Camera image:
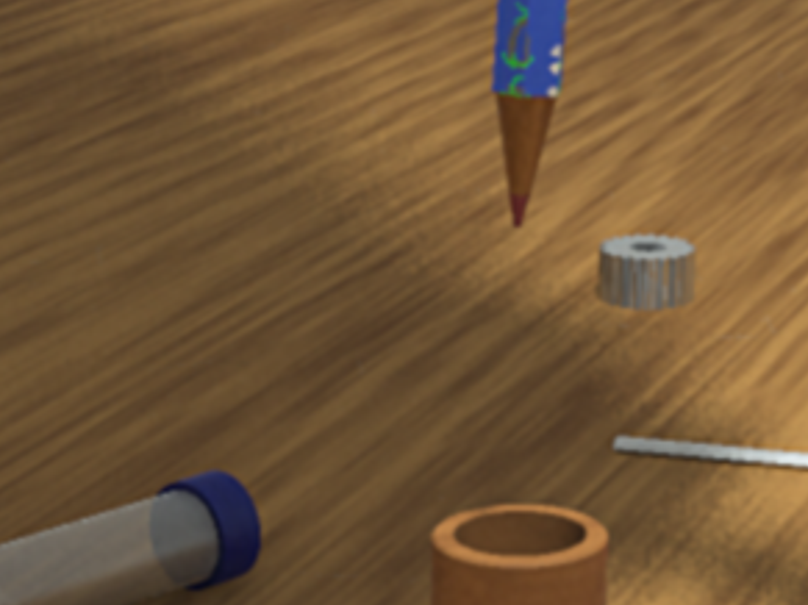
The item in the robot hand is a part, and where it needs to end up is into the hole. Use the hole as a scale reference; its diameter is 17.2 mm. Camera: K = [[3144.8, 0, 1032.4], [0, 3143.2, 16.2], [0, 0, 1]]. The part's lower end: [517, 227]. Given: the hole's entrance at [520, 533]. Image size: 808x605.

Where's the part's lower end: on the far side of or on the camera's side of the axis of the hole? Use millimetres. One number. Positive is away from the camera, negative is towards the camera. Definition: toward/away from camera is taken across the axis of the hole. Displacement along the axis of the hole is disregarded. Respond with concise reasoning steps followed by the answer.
Lower end at [517, 227], hole at [520, 533]
Gap along the axis ≈ 41.5 mm
Pushed straight in, it lands at [509, 537]
Its miss has a component of 4.4 px towards the camera
Scale that way ≈ 2.7 px/mm
Offset = 4.4 / 2.7 = 1.6 mm
Final answer: -1.6

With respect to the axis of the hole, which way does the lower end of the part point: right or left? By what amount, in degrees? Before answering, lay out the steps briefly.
Lower end at [517, 227]
20 mm back along its center line: [527, 72]
If it were straight, that would be at [520, 73]
The difference has a component of 6.9 px right
At about 8.04 px/mm, that's 6.9 / 8.04 = 0.9 mm
Its top leans asin(0.9 / 20) = 3° that way, so its lower end points left
Final answer: left, 3°

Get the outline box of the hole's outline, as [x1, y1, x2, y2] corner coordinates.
[453, 510, 587, 556]

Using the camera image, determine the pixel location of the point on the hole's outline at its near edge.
[519, 556]

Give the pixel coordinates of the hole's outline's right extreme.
[587, 533]

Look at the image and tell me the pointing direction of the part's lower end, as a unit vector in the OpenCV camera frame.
[-0.09, 0.99, 0.13]

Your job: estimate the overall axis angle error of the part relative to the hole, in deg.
4°
